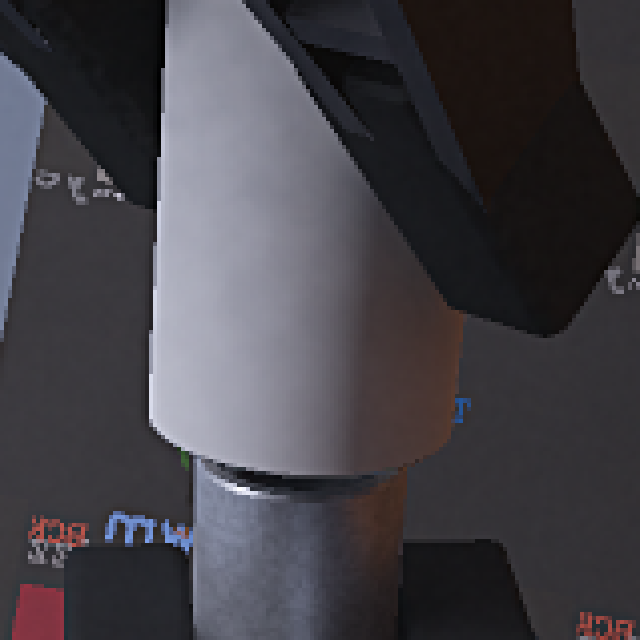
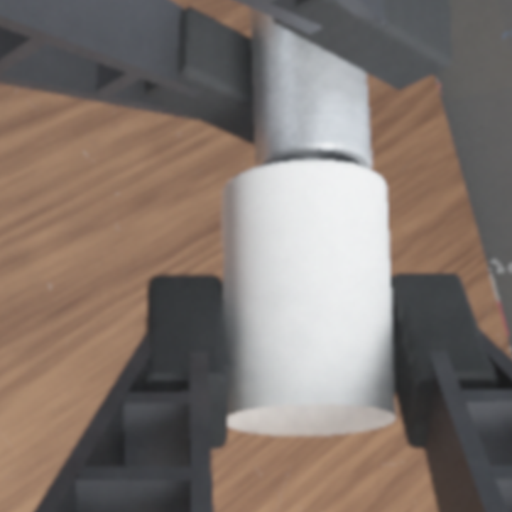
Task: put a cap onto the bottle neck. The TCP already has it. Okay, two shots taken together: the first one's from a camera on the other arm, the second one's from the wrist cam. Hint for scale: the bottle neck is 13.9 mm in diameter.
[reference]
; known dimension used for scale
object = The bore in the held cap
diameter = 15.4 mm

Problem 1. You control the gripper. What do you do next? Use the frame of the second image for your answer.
Swing the cap's rear end 3° toward the camera, pivoting on its leading end. Shift the cap 1.3 mm right and 2.2 mm away from the camera. Then push it straight on.
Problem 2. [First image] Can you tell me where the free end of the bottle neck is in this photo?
[301, 454]
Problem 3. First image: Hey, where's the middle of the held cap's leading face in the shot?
[298, 421]
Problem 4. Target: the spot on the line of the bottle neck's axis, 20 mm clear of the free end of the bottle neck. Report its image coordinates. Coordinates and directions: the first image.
[313, 154]
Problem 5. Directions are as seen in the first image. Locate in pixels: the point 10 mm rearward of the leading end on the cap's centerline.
[310, 270]
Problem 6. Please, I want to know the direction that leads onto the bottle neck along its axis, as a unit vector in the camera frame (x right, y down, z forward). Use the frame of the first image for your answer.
[0.02, 0.87, 0.48]
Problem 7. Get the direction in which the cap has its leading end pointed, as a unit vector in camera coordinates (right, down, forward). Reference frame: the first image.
[-0.02, 0.89, 0.46]
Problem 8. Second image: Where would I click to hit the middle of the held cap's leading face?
[303, 189]
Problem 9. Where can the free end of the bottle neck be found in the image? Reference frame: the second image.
[313, 170]
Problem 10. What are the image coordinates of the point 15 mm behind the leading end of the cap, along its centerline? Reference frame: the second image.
[306, 311]
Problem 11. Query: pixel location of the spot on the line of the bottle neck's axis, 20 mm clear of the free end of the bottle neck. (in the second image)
[319, 327]
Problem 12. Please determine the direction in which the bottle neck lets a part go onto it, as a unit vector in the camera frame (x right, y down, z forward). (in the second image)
[-0.01, -0.96, 0.28]
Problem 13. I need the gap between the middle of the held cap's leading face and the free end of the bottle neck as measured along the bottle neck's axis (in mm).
3.4
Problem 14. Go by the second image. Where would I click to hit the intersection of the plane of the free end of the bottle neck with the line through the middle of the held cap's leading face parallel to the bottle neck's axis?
[302, 163]
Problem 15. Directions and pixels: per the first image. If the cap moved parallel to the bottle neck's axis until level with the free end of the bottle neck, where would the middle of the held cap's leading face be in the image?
[296, 469]
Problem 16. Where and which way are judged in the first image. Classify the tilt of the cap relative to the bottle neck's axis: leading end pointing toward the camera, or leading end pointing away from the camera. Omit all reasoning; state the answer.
Toward
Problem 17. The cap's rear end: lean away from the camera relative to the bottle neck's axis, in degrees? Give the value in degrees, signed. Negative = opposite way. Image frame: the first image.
2
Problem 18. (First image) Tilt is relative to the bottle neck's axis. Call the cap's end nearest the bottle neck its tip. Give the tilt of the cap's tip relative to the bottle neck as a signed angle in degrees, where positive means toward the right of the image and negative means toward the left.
-2°
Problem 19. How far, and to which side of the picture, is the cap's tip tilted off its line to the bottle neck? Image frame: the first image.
2° to the left
